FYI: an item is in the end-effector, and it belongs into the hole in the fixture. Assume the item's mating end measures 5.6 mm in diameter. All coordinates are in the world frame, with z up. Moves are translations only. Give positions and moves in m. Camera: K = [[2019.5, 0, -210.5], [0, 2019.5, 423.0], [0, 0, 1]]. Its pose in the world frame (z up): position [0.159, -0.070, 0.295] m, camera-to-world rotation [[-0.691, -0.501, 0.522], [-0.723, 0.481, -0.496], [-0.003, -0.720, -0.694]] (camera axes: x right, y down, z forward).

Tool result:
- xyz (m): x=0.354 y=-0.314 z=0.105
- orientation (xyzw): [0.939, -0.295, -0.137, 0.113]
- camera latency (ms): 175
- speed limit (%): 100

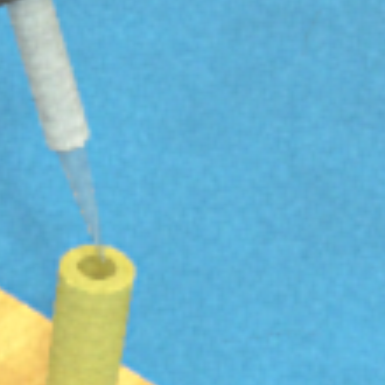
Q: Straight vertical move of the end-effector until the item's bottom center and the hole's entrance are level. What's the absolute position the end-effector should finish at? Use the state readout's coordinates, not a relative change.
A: x=0.354 y=-0.314 z=0.105
